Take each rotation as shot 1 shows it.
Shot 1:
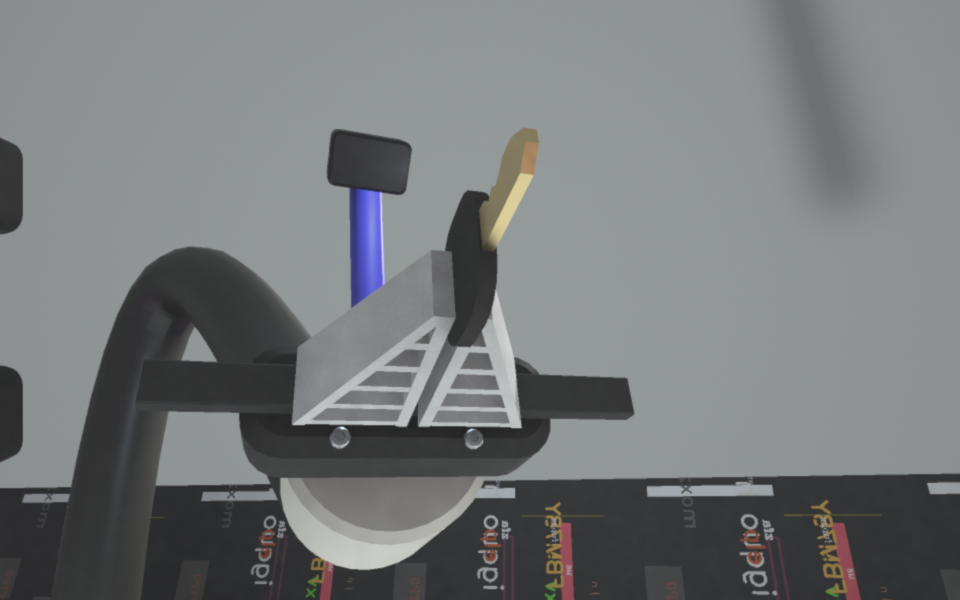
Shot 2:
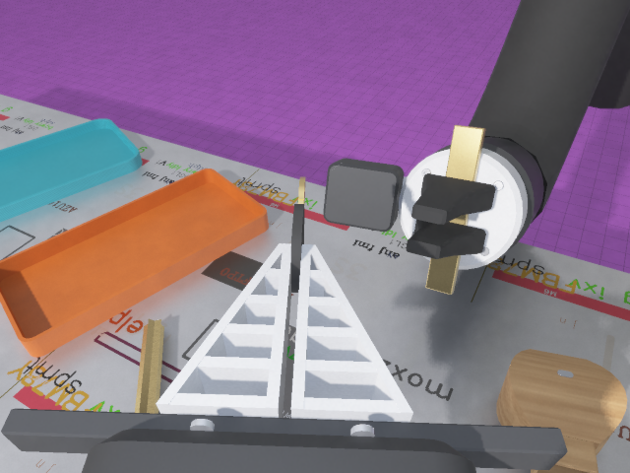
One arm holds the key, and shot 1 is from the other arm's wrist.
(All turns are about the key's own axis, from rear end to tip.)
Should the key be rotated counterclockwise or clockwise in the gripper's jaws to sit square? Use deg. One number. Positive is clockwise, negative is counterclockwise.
0
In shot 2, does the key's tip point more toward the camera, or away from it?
Away
